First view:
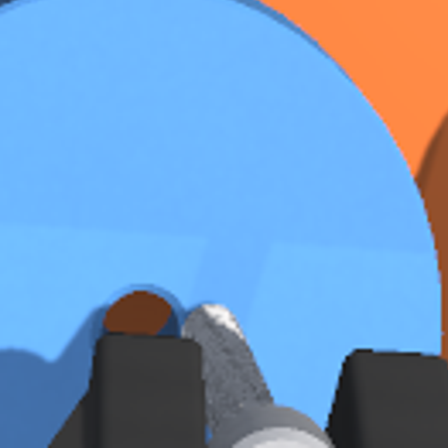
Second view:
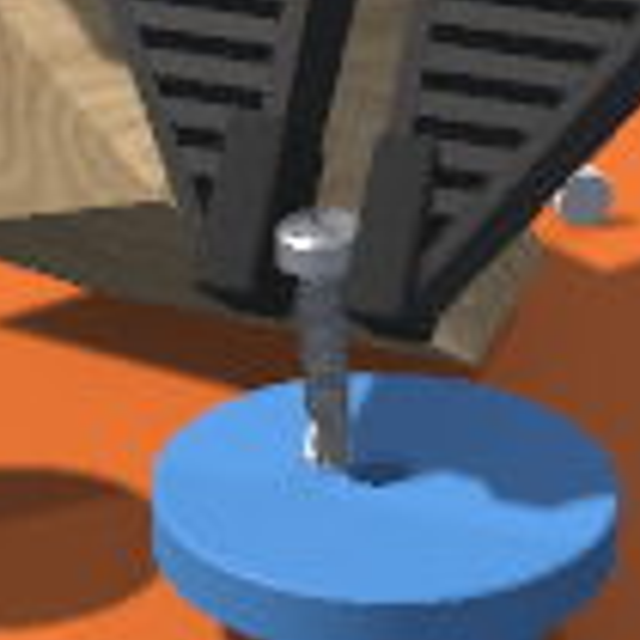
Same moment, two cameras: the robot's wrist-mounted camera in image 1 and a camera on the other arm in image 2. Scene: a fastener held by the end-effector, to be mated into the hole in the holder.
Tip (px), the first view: [210, 336]
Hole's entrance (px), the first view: [141, 337]
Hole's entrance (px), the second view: [377, 468]
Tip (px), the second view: [329, 459]
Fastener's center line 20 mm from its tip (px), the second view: [321, 253]
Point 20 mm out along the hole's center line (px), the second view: [382, 260]
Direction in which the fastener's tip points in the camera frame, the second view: [-0.01, 0.87, 0.49]
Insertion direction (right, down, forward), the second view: [-0.05, 0.88, 0.47]
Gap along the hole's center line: 0.2 mm
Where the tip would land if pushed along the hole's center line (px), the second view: [329, 461]
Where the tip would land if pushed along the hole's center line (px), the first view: [210, 334]
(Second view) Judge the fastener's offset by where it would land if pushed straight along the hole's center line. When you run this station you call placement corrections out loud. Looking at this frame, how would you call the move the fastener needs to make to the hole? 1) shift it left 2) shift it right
2
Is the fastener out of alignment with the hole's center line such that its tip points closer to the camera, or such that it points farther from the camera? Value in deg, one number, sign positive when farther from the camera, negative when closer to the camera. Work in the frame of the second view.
1
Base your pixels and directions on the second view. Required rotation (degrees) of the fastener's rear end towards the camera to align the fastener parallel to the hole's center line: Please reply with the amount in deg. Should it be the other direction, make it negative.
-1
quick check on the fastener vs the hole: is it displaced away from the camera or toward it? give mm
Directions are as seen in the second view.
away from the camera, 1.1 mm
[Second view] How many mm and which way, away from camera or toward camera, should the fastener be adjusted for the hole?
1.1 mm toward the camera.
